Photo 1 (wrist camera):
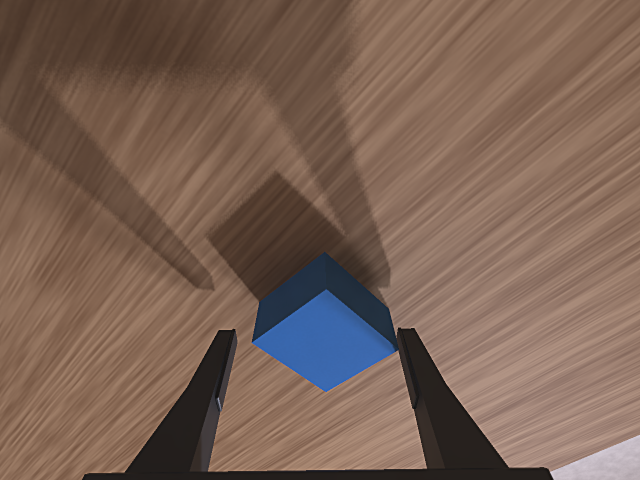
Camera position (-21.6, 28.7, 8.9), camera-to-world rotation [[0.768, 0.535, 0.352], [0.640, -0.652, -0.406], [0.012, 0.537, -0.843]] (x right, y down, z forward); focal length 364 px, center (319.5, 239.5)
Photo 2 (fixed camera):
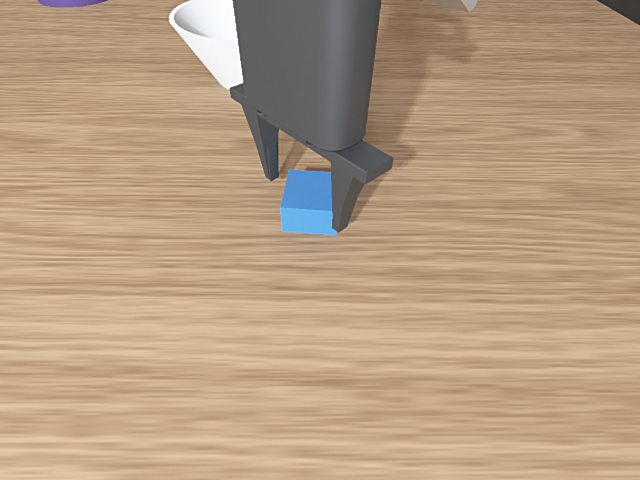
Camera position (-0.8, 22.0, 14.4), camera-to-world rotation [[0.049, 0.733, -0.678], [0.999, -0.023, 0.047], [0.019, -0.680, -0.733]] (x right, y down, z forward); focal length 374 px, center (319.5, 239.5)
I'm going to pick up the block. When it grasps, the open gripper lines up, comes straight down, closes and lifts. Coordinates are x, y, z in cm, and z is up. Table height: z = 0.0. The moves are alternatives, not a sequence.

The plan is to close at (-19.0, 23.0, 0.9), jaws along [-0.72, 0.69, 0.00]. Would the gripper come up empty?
Yes

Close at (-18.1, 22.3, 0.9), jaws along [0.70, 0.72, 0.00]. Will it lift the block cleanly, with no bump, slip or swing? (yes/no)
no

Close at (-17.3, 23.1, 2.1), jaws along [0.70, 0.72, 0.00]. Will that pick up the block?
No

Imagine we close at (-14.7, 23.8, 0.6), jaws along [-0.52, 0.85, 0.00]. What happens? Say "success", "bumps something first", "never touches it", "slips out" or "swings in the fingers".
slips out

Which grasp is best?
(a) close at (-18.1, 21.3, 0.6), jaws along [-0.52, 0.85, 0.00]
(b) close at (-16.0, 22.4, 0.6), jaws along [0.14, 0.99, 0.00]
(b)

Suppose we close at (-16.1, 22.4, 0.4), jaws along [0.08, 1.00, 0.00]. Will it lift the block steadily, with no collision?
Yes.

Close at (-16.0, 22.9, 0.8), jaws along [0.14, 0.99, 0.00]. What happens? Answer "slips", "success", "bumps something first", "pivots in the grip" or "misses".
success

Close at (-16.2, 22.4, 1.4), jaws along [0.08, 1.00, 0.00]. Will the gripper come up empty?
No.

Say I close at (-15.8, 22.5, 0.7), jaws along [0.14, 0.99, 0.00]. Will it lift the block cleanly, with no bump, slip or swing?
Yes.
